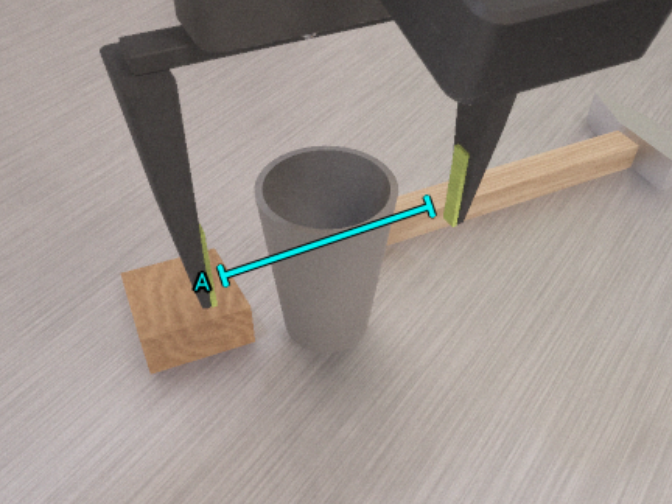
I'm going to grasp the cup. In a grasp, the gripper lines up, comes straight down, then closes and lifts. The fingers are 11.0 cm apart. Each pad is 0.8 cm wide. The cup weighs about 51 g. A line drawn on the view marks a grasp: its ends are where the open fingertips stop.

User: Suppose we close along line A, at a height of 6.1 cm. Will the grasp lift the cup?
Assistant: Yes
